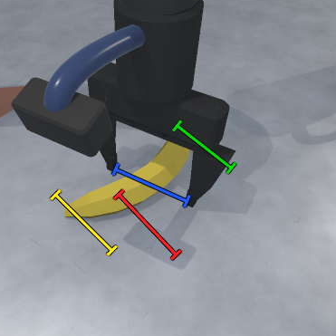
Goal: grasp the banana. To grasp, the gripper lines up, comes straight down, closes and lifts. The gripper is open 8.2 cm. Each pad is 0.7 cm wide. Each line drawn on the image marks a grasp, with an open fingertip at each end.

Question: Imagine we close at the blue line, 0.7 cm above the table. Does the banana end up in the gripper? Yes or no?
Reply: Yes
